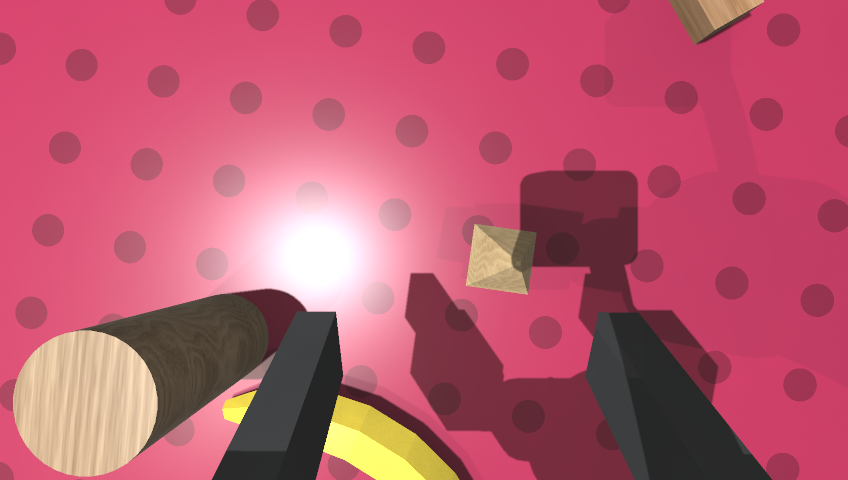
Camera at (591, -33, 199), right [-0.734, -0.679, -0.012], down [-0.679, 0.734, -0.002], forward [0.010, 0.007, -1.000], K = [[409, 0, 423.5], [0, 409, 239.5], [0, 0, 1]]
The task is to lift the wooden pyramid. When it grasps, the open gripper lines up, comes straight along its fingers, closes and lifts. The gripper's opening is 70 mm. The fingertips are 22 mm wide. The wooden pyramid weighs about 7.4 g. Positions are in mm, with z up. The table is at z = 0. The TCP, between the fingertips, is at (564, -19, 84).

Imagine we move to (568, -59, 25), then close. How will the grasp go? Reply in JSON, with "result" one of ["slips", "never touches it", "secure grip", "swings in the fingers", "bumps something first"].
{"result": "secure grip"}
